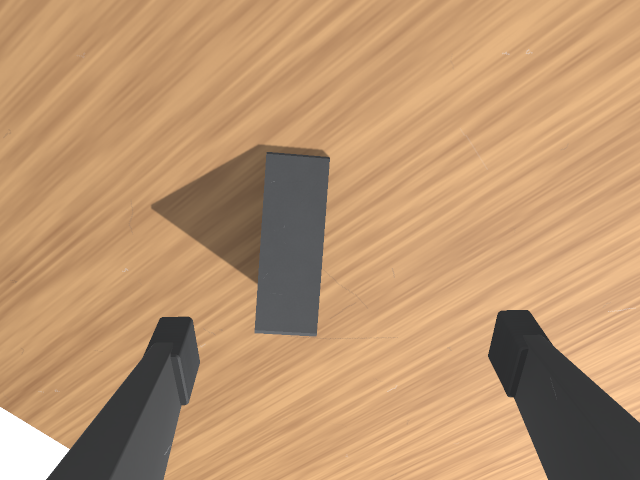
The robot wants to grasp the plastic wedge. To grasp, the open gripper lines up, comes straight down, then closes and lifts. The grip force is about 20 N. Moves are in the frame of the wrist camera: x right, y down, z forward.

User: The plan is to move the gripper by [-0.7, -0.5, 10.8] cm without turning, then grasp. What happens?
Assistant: It's held firmly, and lifts cleanly.

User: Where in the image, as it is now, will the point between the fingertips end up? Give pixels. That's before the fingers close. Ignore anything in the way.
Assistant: [320, 284]

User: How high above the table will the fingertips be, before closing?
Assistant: 1.9 cm

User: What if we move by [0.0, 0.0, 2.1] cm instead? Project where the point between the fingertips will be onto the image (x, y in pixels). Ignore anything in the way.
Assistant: [342, 324]

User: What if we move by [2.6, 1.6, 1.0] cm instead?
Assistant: [425, 382]

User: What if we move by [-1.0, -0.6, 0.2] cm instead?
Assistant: [311, 314]
